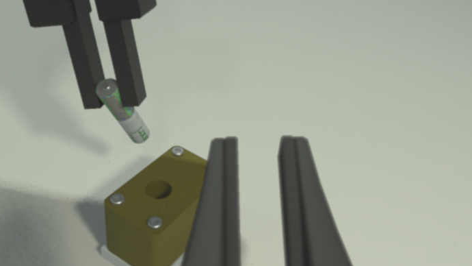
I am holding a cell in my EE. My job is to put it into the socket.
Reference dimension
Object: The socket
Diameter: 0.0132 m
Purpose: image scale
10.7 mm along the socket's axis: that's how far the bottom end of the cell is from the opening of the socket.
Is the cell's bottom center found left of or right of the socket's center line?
left
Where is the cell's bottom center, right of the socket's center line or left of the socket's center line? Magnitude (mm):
9.3 mm left
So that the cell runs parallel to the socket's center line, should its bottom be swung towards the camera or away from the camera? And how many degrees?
21° towards
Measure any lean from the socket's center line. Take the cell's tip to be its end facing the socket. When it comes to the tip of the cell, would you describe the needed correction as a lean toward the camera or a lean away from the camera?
Toward
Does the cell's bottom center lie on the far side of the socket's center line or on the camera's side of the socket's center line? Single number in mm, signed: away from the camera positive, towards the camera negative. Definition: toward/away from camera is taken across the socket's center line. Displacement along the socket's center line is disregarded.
29.0
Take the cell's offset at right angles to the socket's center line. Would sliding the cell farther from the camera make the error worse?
Yes
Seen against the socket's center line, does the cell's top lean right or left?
left
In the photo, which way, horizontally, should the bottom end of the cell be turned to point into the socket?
Left
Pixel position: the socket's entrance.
(158,189)
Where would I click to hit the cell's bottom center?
(140,135)
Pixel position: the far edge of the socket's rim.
(158,180)
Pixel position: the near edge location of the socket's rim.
(158,199)
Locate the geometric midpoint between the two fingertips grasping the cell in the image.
(116,102)
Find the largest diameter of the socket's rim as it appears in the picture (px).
27
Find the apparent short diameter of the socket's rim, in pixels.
19
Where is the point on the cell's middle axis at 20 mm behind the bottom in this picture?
(126,115)
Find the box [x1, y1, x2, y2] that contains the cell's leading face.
[131, 126, 149, 143]
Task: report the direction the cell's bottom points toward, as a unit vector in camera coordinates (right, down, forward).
[0.17, 0.47, 0.86]
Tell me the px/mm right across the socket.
2.1
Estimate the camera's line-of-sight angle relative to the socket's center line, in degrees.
45
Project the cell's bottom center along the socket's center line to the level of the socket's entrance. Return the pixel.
(140,150)
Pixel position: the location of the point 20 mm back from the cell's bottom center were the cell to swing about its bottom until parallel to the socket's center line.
(140,103)
